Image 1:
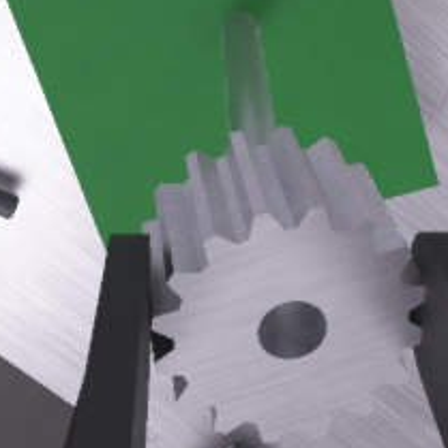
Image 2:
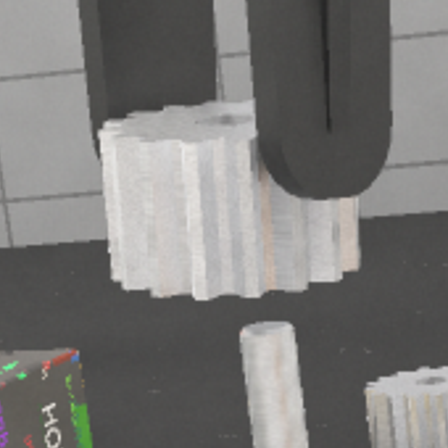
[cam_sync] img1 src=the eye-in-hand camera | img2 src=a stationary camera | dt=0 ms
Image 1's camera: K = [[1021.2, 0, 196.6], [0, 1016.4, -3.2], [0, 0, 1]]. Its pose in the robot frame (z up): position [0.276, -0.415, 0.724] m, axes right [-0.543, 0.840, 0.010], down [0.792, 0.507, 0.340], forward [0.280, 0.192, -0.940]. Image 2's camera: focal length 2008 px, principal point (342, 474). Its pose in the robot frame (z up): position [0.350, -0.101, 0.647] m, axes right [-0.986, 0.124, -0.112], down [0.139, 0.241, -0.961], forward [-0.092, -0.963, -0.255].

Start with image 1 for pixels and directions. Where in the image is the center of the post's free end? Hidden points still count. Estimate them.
(259, 180)

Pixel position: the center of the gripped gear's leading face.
(263, 236)

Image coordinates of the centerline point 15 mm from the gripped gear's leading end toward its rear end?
(285, 306)

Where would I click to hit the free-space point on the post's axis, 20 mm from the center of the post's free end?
(270, 263)

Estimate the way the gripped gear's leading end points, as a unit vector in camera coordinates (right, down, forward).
[-0.11, -0.34, 0.93]

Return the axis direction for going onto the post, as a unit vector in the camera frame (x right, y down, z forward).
[-0.01, -0.34, 0.94]

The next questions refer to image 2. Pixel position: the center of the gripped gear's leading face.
(237, 267)

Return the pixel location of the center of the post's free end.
(266, 325)

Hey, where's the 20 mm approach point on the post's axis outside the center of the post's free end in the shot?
(247, 177)

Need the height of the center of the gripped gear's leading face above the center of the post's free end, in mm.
9 mm

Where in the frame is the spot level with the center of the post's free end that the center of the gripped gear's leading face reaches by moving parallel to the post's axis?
(245, 331)

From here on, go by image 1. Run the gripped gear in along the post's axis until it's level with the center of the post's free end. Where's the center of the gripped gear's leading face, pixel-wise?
(259, 202)

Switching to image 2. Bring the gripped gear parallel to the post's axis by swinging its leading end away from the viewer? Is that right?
No

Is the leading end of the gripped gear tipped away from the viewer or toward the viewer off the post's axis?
Away

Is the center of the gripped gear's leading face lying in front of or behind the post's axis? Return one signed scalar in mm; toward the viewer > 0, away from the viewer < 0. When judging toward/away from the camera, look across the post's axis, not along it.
2

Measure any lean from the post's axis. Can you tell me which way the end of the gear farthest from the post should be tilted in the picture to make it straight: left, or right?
Left

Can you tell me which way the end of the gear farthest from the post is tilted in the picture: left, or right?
Right
